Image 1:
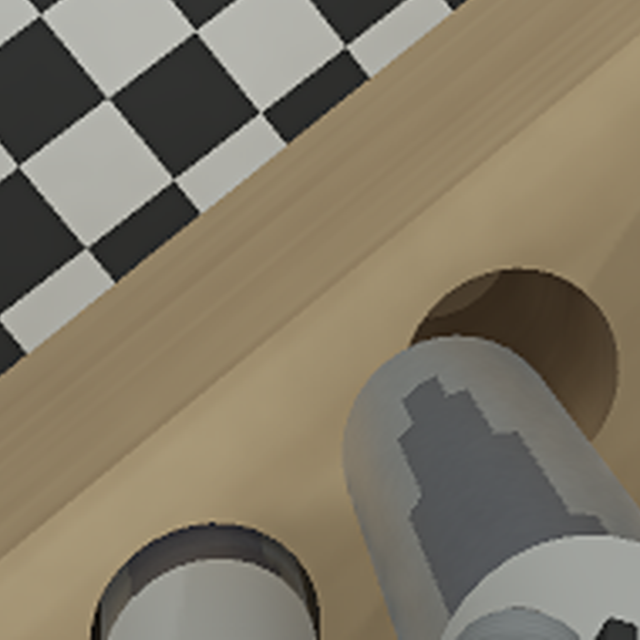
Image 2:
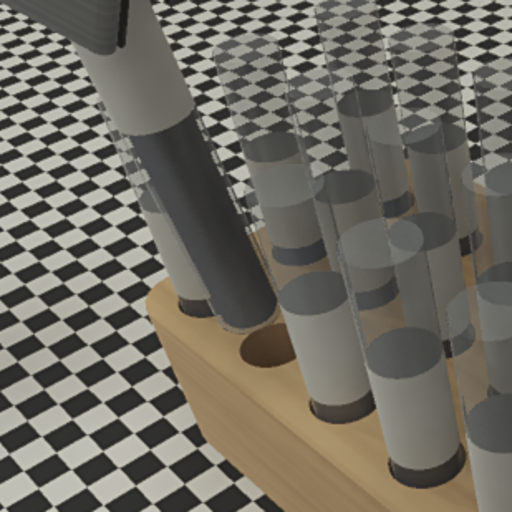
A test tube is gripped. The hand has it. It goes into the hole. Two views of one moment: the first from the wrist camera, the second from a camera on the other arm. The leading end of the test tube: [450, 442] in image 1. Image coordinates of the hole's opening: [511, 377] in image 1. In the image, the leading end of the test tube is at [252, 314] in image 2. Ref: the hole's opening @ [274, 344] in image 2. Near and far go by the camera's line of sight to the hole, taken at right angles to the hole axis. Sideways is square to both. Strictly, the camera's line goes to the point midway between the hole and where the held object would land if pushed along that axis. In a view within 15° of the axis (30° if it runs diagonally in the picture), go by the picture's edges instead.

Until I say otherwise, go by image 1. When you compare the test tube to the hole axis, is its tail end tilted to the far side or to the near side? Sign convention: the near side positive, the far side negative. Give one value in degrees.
5
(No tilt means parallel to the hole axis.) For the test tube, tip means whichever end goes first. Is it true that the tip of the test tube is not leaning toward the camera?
Yes
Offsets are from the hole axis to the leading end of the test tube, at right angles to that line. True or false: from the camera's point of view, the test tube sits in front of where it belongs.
True
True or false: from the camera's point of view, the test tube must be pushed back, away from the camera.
True
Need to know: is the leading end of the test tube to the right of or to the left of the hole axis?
left
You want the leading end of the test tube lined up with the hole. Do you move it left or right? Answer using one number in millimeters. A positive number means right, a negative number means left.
6.0
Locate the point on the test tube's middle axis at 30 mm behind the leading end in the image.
[520, 574]
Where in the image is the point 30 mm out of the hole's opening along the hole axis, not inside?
[597, 524]
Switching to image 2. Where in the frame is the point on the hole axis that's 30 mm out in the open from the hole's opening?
[237, 238]
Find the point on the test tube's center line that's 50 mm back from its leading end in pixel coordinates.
[152, 107]
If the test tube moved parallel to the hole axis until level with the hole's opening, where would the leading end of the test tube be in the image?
[270, 363]
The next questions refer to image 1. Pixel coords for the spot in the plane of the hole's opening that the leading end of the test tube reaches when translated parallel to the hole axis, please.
[419, 376]
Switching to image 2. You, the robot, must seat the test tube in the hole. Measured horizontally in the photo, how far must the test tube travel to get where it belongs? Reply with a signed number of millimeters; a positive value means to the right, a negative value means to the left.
+2.4 mm
